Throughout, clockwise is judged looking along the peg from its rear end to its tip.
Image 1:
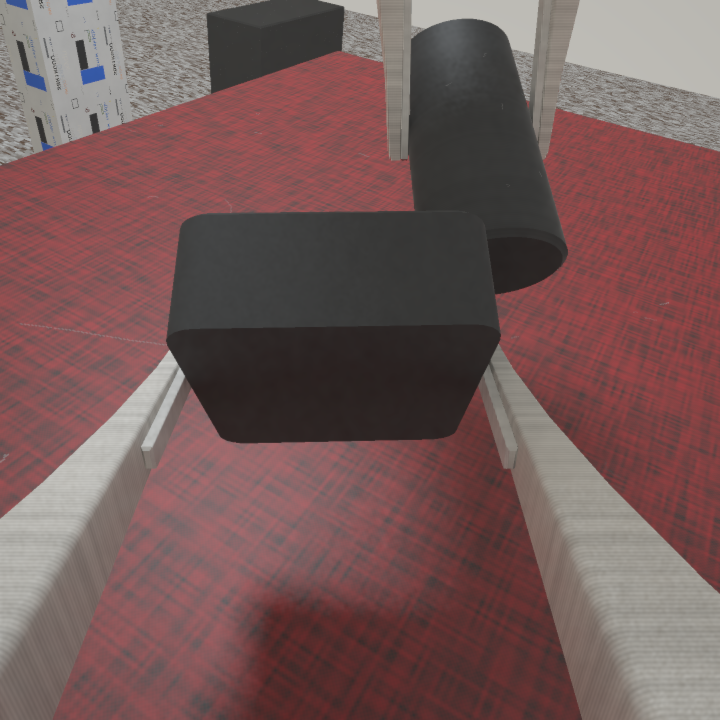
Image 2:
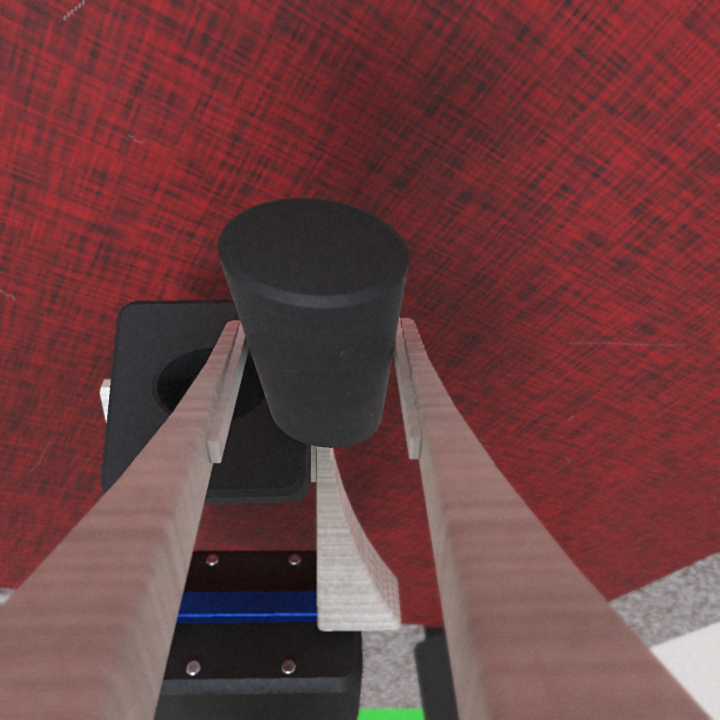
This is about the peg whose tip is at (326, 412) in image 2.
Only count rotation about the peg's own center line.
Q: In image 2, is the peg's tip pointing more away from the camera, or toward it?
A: away
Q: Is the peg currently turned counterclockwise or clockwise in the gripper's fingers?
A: clockwise
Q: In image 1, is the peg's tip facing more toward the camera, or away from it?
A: toward
